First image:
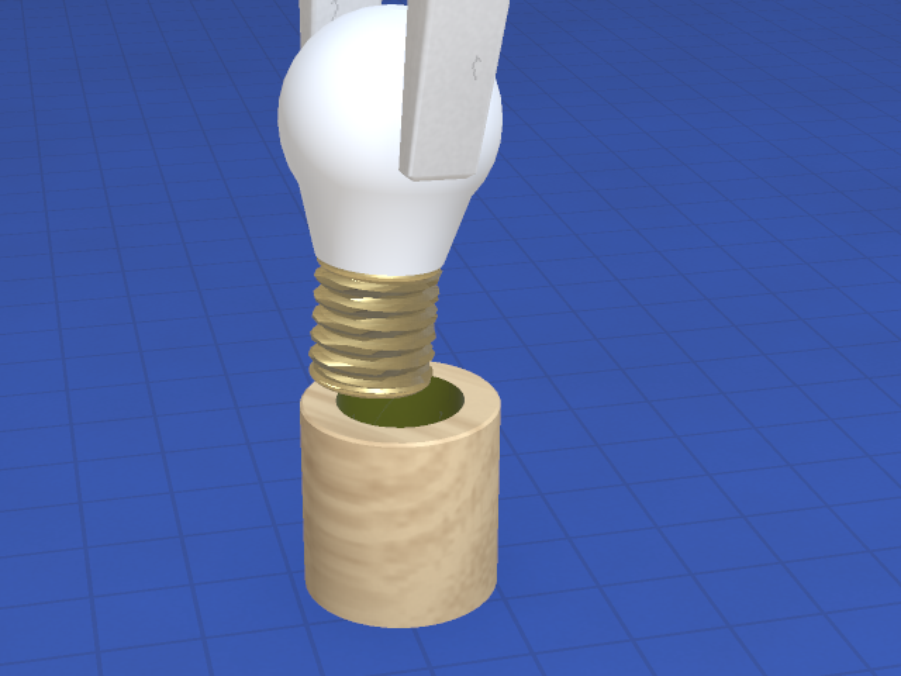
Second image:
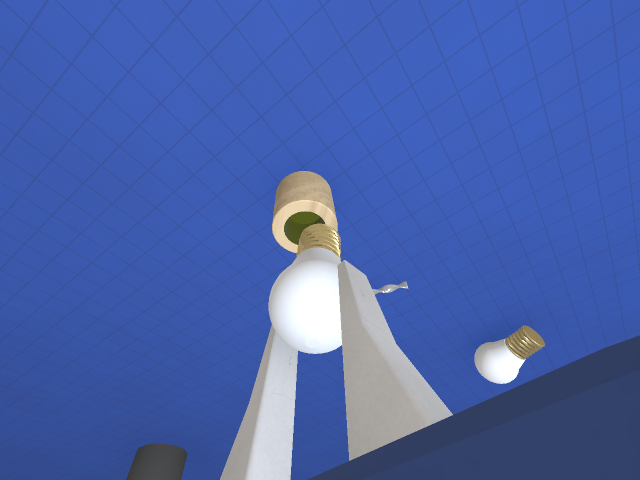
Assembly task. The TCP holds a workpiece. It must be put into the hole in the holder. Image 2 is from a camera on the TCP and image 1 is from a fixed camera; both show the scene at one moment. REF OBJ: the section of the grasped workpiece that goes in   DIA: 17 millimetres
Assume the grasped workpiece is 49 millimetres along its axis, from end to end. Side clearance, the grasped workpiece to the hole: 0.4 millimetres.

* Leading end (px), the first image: (369, 377)
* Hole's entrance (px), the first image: (400, 399)
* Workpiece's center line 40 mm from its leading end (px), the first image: (393, 82)
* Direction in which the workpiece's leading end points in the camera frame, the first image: [-0.09, 0.94, 0.32]
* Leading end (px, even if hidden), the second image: (319, 240)
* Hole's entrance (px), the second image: (305, 229)
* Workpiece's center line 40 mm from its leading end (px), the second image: (314, 316)
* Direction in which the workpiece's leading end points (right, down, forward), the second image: [0.05, -0.55, 0.84]
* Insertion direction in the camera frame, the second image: [-0.05, -0.59, 0.81]
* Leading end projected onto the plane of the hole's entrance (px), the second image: (319, 232)
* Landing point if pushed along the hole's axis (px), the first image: (370, 414)
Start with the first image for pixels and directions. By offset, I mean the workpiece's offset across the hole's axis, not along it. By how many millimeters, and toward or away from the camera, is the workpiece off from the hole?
4.6 mm toward the camera.
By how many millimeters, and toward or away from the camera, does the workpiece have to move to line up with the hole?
4.6 mm away from the camera.
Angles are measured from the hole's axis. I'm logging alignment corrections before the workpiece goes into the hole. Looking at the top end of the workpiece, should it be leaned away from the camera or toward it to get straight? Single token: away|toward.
toward
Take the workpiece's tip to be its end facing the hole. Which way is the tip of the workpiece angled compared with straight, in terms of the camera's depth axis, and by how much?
Toward the camera, 4°
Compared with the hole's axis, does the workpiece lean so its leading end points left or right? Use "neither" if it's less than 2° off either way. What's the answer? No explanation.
Left
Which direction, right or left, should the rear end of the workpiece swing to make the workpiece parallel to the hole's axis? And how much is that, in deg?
Left, 5°
